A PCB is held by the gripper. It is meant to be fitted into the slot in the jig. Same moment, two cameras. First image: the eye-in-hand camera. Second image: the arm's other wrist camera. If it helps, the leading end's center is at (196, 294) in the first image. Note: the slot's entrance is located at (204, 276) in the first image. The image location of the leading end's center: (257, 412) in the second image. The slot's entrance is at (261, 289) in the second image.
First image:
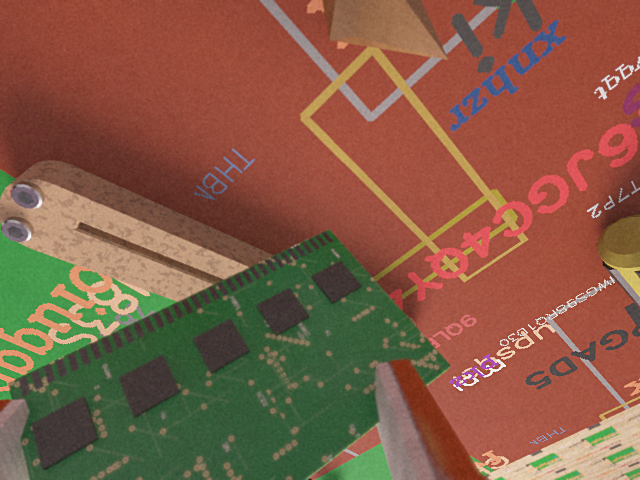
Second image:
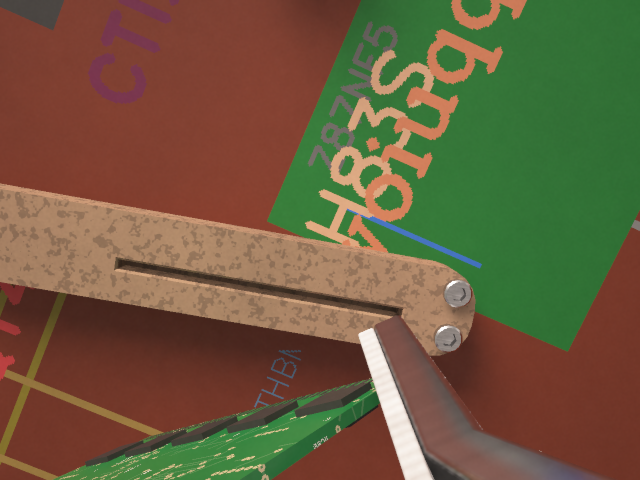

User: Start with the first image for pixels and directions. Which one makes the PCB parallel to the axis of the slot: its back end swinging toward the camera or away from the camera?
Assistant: Toward
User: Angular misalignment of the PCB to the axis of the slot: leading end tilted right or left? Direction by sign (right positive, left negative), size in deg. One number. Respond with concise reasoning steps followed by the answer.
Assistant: Leading end at (196, 294)
30 mm back along its center line: (266, 417)
If it were straight, that would be at (164, 427)
The difference has a component of 102.1 px right
At about 6.1 px/mm, that's 102.1 / 6.1 = 16.7 mm
Its back end leans asin(16.7 / 30) = 34° that way, so its leading end points left
So: -34
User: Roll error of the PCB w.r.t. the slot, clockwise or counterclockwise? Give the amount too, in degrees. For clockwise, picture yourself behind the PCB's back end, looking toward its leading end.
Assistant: Counterclockwise, 34°
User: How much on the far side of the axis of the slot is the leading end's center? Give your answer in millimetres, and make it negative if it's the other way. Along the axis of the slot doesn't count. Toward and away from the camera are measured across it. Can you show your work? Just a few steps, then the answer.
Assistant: The first image: leading end at (196, 294), slot at (204, 276)
The second image: leading end at (257, 412), slot at (261, 289)
Let g be the gap along the axis, d the offset away from the first image's camera, and s the offset to the right in the first image
s ≈ -0.9 mm
In the first image it looks 4.1 mm out along the axis: 0.65 g + 0.76 d = 4.1
In the second image it looks 21.4 mm out along the axis: 0.24 g - 0.83 d + 0.5 s = 21.4
Solving: g = 27.7 mm, d = -18.3 mm
So: -18.3
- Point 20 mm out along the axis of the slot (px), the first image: (193, 326)
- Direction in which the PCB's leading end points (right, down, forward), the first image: [-0.57, -0.66, 0.48]
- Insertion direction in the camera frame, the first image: [-0.09, -0.57, 0.82]
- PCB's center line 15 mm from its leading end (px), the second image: (199, 441)
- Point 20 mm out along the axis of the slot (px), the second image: (250, 310)
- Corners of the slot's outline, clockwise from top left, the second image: (120, 260), (400, 309), (398, 318), (119, 269)
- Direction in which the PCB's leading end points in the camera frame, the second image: [0.55, -0.04, 0.83]
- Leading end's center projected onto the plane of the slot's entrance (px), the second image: (270, 361)
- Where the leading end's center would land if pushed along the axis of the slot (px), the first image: (213, 225)
